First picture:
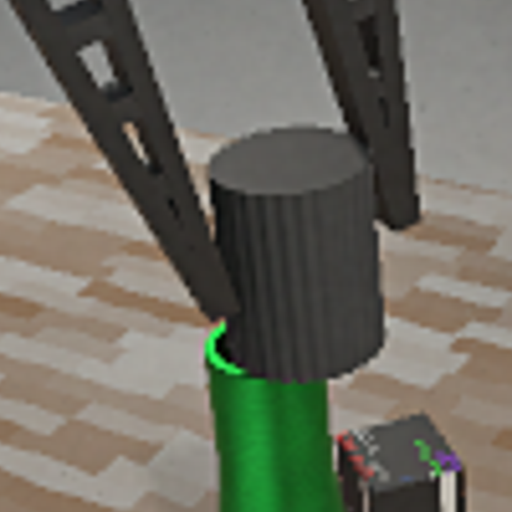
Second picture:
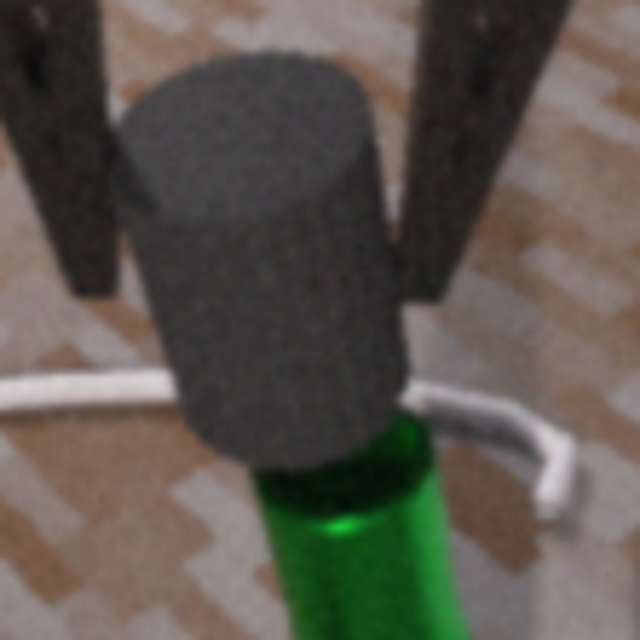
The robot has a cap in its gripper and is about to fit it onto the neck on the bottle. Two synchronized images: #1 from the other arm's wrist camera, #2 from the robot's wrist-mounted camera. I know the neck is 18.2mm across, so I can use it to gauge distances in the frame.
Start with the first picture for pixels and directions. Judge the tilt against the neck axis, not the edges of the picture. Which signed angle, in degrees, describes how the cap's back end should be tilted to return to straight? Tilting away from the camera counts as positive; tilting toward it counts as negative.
-2°
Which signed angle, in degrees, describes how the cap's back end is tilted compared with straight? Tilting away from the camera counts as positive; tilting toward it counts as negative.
+2°
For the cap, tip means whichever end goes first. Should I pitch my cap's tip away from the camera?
Yes.
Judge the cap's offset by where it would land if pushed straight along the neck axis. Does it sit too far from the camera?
No.
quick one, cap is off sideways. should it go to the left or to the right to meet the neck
to the left
